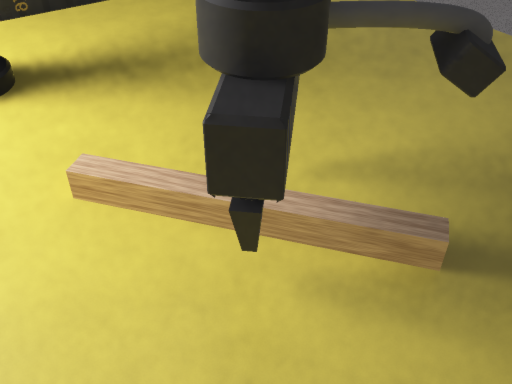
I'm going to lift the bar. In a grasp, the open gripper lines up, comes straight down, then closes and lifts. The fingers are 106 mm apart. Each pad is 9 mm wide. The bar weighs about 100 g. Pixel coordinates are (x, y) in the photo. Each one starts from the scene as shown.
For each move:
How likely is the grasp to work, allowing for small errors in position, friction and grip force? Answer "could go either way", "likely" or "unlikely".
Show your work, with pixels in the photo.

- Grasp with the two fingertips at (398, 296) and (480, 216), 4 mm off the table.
Way in: clear.
The fingers overlap it by 22 mm from their tips.
They meet a corner or a slope.
That's too steep for friction to hold.
Answer: unlikely

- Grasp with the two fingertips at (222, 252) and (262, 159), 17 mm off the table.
Way in: clear.
The fingers overlap it by 9 mm from their tips.
Width at the pads: 23 mm
Once gripped, the pads press on it head-on.
Weight: about 100 g
Center of mass: (246, 207), 1 mm horizontally from the middle of where it's gripped
The pads can hold that.
Answer: likely

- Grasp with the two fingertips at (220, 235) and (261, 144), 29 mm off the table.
Way in: clear.
Between the pads: nothing. They close 3 mm short of it.
Answer: unlikely
